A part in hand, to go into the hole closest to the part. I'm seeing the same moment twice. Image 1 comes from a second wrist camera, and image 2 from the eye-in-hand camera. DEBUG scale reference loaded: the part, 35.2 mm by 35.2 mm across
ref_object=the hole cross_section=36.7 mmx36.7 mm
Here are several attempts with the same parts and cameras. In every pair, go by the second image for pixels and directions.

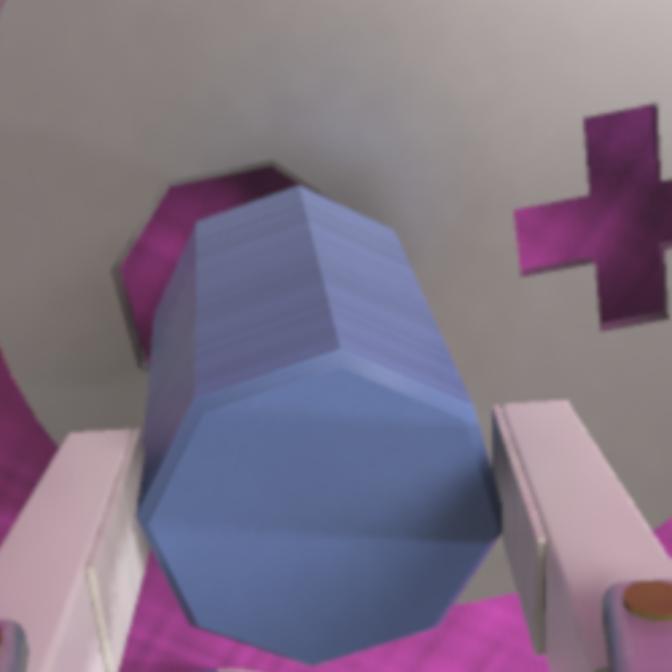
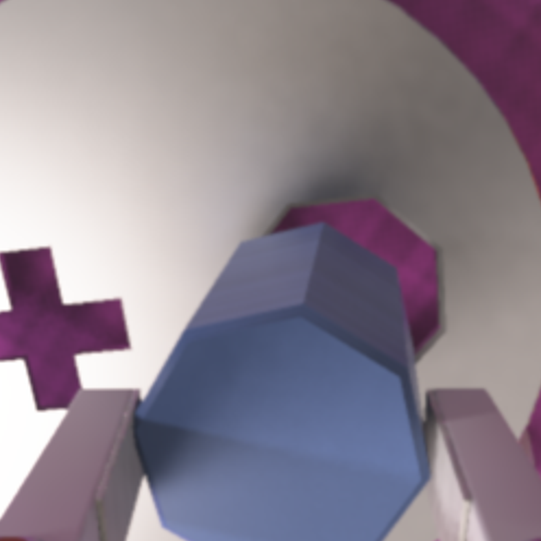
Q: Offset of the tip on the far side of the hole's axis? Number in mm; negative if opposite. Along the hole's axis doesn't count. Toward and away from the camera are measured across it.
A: 0.5

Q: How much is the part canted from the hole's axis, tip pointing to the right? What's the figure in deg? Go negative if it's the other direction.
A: 3

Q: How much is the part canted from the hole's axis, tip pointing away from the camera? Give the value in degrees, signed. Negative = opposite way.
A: 3

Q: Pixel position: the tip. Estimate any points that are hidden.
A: (306, 328)

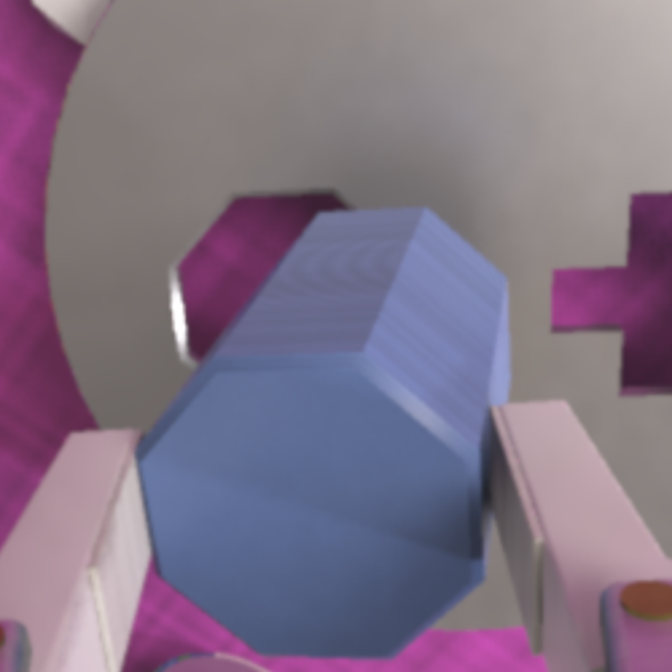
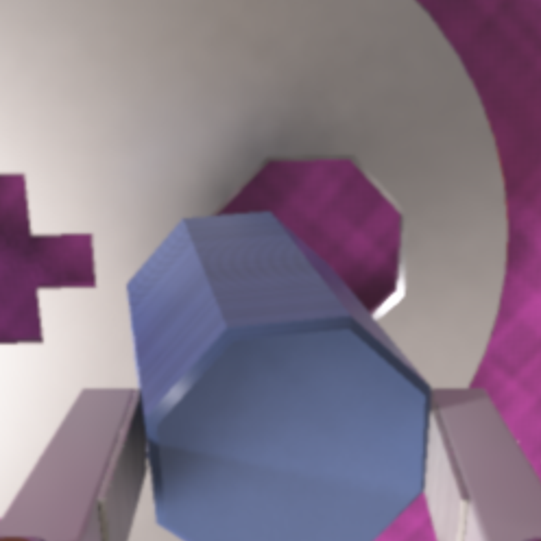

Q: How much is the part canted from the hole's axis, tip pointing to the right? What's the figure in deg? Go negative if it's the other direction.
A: -6

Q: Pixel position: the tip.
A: (231, 313)
